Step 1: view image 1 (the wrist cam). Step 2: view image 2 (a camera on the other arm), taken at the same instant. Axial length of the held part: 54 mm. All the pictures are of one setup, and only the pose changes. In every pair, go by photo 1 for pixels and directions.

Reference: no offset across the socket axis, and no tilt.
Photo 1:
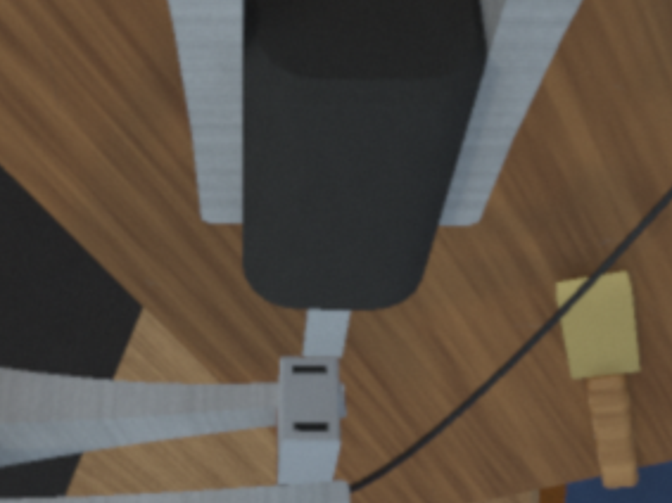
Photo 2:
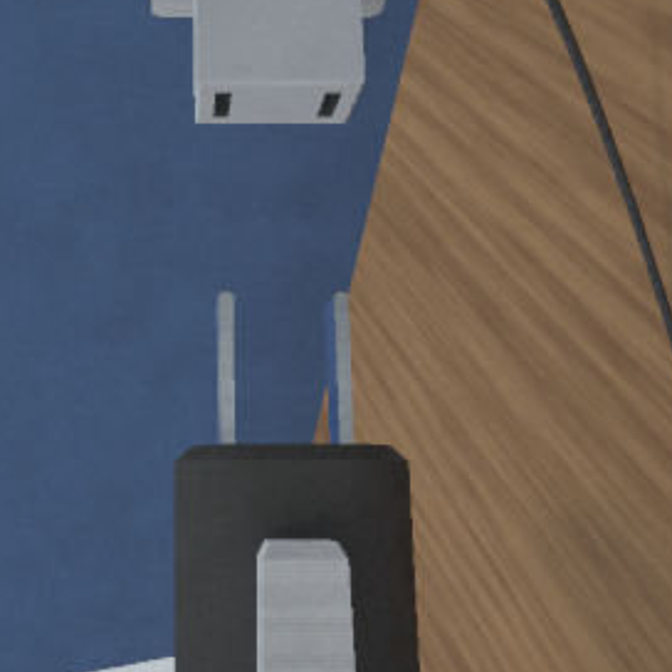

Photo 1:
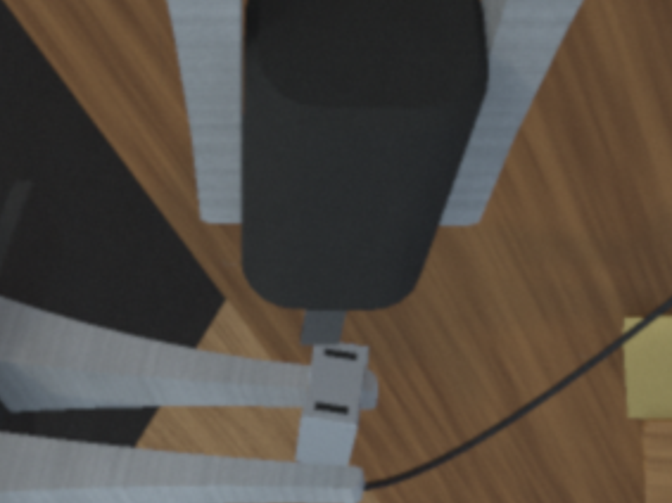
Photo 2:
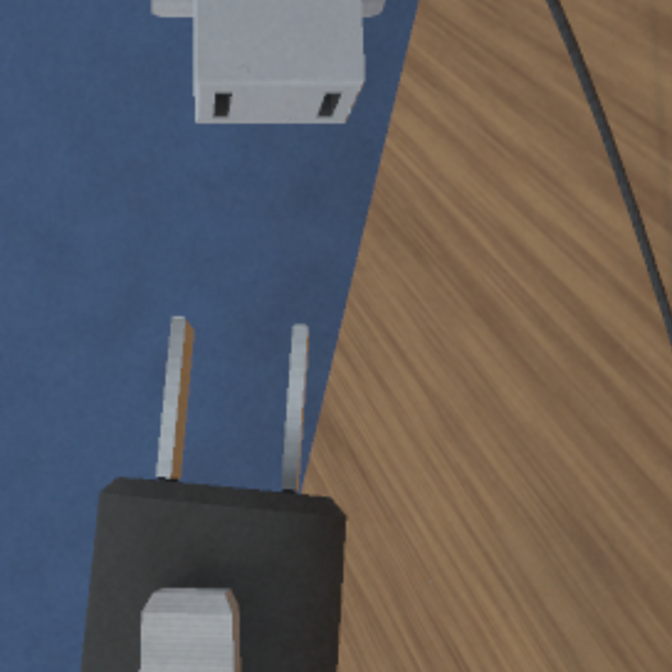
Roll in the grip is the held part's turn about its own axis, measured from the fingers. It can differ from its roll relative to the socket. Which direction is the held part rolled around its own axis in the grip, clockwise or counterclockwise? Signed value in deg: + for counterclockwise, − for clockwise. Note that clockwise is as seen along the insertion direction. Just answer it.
0
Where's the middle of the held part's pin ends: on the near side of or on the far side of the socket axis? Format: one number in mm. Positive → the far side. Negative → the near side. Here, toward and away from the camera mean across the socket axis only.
-4.7
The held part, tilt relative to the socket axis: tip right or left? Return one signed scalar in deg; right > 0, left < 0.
-1
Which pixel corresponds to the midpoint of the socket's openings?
[336, 381]
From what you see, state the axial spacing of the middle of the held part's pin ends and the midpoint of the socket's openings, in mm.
27.6
